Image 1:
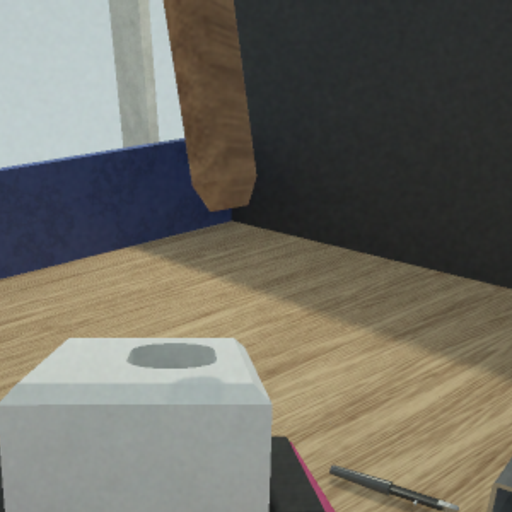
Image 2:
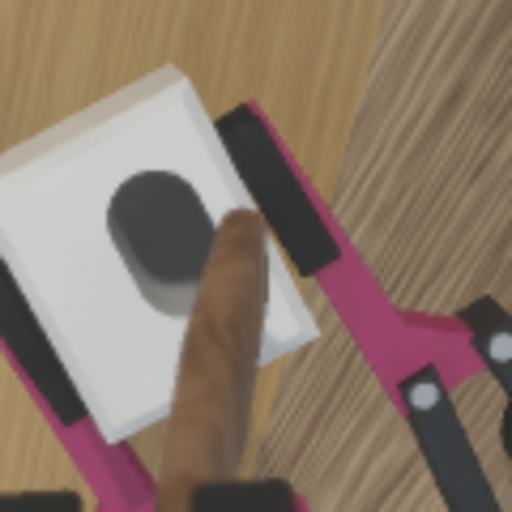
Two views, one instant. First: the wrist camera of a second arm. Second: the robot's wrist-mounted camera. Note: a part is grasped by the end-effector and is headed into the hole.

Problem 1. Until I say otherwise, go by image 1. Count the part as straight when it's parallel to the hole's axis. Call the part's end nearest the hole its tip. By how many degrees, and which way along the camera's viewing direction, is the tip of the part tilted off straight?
2° away from the camera
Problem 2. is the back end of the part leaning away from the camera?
no
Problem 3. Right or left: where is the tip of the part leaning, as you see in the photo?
right
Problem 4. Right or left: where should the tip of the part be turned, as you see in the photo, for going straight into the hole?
left
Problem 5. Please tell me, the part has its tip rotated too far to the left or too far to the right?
Too far to the right.
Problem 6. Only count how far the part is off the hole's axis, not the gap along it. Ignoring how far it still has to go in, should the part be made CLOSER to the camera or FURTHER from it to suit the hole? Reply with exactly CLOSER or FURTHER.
FURTHER
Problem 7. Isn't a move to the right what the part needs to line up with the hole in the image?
No
